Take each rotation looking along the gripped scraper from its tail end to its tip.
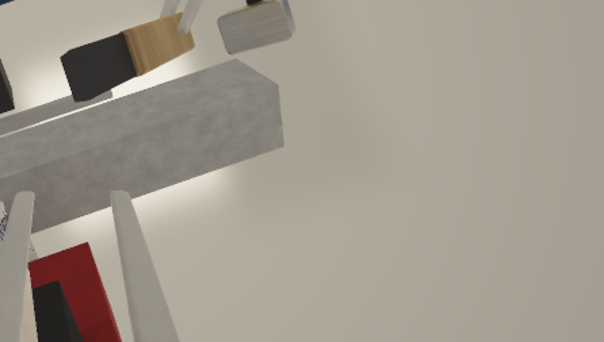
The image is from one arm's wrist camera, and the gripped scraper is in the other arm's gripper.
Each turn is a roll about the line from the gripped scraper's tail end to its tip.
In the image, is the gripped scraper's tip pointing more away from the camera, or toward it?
Toward
